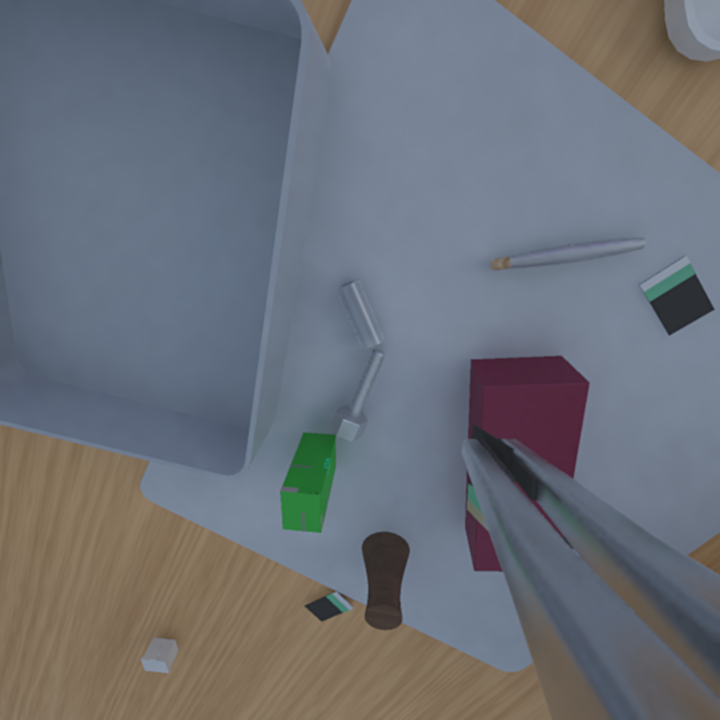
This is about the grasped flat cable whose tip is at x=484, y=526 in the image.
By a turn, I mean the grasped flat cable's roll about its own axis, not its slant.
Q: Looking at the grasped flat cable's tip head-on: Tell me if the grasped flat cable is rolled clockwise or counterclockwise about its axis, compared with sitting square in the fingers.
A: Clockwise
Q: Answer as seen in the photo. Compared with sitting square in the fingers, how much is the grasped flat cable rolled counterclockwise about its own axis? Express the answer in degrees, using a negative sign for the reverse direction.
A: +15.6
